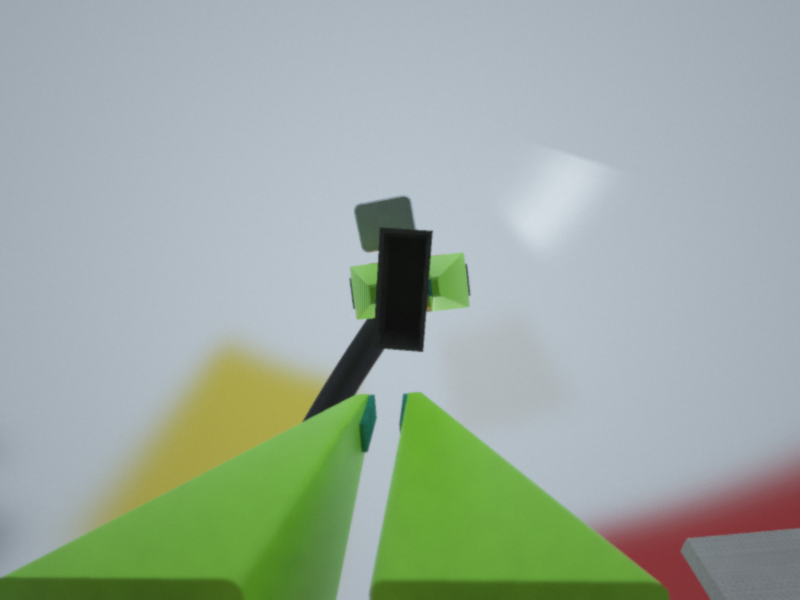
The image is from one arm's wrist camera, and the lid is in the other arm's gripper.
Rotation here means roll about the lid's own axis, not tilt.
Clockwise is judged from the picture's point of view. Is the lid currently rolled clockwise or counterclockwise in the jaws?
Clockwise
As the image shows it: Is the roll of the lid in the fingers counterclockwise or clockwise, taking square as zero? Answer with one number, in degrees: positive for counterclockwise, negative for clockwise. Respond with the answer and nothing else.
-10.9
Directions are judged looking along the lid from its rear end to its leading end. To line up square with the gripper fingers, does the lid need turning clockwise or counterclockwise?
Clockwise
